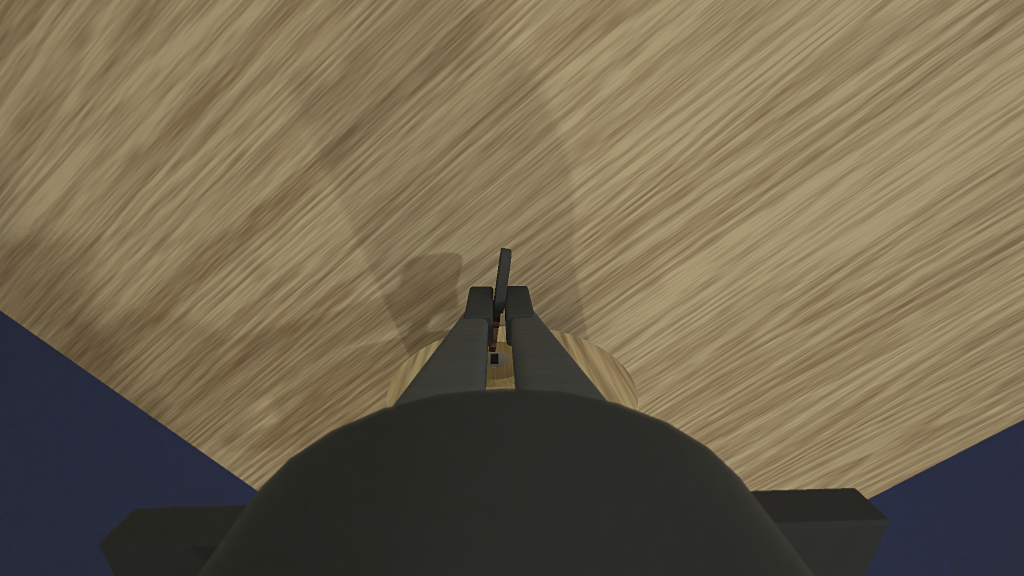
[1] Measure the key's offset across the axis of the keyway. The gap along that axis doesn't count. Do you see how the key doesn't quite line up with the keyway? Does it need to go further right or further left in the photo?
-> It needs to go further right.

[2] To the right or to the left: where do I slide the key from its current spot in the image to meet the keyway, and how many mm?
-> To the right, 1.0 mm

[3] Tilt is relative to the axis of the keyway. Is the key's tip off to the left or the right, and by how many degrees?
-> The left, 9°

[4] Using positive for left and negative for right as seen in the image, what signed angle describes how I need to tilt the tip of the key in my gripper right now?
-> -9°

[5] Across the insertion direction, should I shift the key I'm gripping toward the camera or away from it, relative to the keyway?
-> I should shift it toward the camera.

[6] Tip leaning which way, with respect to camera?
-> Toward the camera.

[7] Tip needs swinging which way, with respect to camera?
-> Away from the camera.
